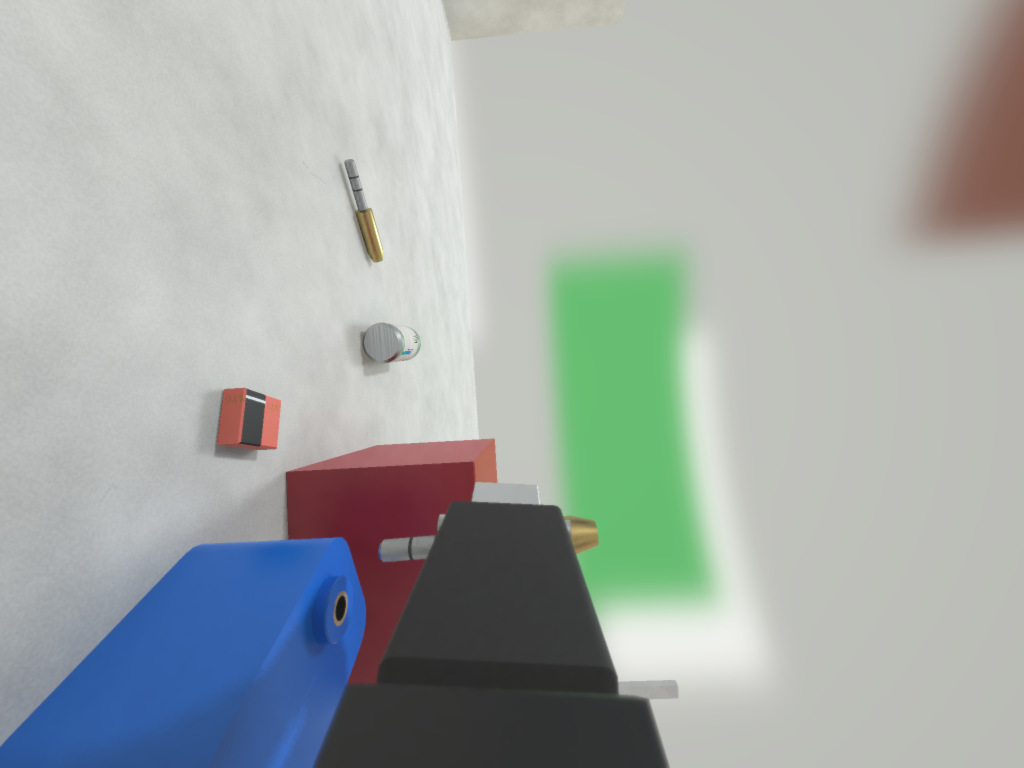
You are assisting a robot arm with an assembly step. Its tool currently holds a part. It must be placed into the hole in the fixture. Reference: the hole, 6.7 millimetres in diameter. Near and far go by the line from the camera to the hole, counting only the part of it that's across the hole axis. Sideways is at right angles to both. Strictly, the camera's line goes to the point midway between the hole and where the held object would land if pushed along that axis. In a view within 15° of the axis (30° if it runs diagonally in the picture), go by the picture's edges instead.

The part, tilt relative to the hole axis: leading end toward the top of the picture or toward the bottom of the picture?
Down

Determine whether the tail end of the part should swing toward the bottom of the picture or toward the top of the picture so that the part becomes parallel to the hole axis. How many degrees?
Down, 2 deg

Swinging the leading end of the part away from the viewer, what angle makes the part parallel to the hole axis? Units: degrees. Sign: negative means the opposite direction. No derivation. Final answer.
1

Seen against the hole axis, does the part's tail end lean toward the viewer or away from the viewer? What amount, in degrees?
Away, 1 deg
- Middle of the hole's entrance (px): (340, 608)
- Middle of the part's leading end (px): (381, 551)
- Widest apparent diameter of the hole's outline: 26 px
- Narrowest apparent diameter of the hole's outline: 10 px
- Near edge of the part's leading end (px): (378, 550)
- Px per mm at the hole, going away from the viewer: 1.5
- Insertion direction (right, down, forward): [-1.00, 0.06, 0.04]
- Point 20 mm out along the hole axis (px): (408, 605)
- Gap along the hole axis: 12 mm
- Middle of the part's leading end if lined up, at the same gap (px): (380, 606)
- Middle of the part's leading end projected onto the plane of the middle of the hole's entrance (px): (342, 552)
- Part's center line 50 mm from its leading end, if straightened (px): (548, 543)
